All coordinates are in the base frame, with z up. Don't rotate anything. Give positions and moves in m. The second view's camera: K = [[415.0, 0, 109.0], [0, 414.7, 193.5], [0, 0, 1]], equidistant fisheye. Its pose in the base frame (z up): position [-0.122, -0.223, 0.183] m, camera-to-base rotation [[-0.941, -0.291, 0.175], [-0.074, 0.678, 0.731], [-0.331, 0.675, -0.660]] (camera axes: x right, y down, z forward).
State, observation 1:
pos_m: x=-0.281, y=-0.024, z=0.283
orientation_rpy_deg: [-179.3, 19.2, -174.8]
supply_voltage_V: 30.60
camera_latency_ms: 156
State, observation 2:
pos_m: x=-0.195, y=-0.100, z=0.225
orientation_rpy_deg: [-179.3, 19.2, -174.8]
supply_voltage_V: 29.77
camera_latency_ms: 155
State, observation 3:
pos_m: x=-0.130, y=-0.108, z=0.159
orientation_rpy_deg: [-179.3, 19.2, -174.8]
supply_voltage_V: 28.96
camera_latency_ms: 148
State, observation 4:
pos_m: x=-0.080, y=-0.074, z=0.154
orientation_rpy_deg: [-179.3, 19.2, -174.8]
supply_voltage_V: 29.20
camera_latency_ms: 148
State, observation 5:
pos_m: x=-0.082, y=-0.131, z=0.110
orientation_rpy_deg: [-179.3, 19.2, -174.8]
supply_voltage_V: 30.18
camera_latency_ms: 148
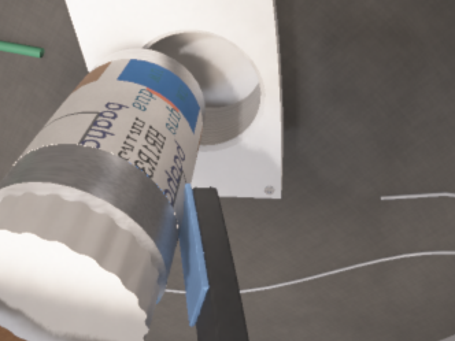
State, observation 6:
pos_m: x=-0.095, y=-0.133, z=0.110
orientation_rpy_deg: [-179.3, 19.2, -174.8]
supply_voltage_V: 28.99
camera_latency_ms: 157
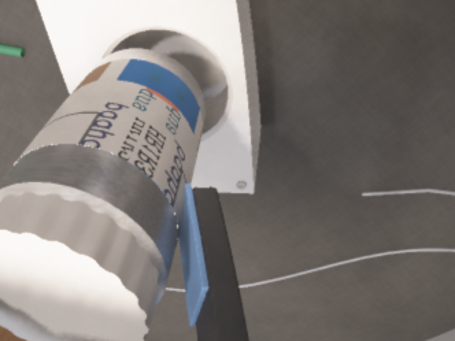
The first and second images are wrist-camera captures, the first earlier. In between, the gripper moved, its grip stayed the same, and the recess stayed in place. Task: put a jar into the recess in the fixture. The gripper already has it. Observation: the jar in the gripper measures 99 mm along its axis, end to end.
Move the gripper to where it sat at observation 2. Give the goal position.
x=-0.195, y=-0.100, z=0.225
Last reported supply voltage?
28.99 V
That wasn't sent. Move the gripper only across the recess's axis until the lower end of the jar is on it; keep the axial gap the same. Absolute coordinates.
x=-0.101, y=-0.137, z=0.110
